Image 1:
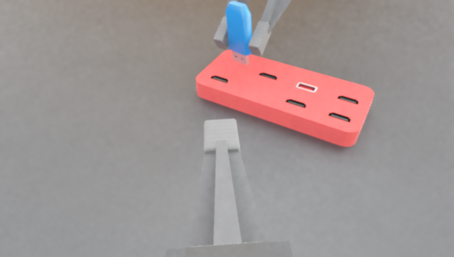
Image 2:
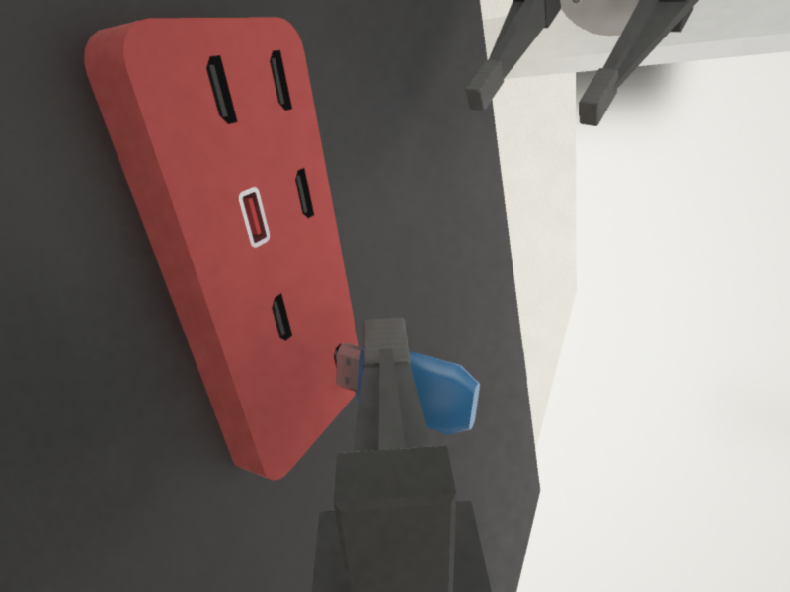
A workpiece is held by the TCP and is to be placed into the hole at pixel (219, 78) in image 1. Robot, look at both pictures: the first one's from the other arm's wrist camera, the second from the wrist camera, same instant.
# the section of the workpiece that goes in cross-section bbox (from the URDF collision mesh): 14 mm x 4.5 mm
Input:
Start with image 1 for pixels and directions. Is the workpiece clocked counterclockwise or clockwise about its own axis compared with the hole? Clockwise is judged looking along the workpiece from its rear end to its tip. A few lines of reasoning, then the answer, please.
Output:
Across its tip, its midline runs from x=234, y=58 to x=248, y=64
Matched to the hole, that would run from x=233, y=60 to x=249, y=63
So it's rolled about 15° clockwise
Answer: Clockwise

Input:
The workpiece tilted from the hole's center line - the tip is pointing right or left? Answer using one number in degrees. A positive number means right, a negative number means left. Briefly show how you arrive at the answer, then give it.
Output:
Tip at x=241, y=61
30 mm back along its center line: x=238, y=23
If it were straight, that would be at x=242, y=24
The difference has a component of 3.5 px left
At about 1.43 px/mm, that's 3.5 / 1.43 = 2.4 mm
Its rear end leans asin(2.4 / 30) = 5° that way, so its tip points right
Answer: 5

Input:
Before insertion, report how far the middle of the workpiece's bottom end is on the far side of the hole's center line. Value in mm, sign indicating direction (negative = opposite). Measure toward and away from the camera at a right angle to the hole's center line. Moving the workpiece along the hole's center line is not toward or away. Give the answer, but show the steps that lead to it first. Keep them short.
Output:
Image 1: tip at x=241, y=61, hole at x=219, y=78
Image 2: tip at x=339, y=365, hole at x=340, y=364
Let g be the gap along the axis, d the offset away from image 1's camera, and s the offset to the right in image 1
s ≈ 16.5 mm
In image 1 it looks 12.5 mm out along the axis: 0.82 g + 0.57 d - 0.02 s = 12.5
In image 2 it looks 0.3 mm across the axis (down is positive): 0.94 d - 0.34 s = 0.3
Solving: g = 11.3 mm, d = 6.3 mm
Answer: 6.3

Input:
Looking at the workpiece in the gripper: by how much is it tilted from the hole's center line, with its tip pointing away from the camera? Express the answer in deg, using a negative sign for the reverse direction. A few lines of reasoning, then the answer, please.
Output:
If it were straight, the workpiece would be seen about 58° from end-on
It's seen about 60° from end-on
Its rear end leans 60 - 58 = 2° farther from the camera, so its tip points closer to the camera
Answer: -2
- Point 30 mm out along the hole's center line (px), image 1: x=218, y=43
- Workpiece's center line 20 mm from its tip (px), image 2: x=396, y=382
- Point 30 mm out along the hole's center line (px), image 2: x=415, y=381
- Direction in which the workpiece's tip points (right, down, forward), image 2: [-0.89, -0.19, 0.42]
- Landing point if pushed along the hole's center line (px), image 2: x=311, y=359
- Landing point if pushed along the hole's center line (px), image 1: x=241, y=74
